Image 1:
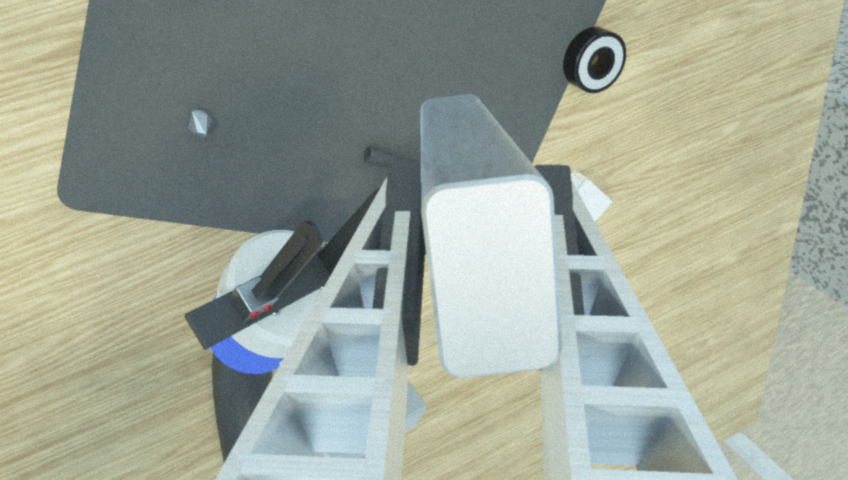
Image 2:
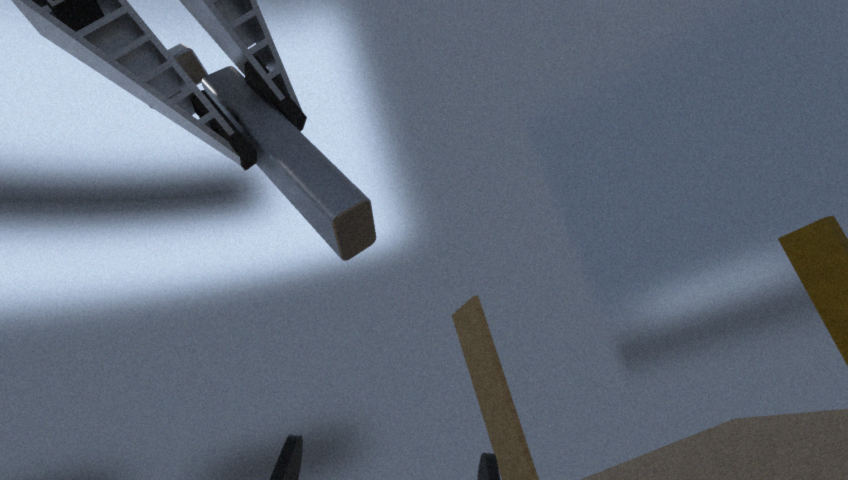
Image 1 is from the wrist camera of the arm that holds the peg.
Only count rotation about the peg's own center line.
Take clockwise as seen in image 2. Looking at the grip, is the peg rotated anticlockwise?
No

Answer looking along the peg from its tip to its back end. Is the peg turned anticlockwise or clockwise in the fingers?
Clockwise

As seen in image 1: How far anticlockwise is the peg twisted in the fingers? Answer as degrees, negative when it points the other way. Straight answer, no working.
7
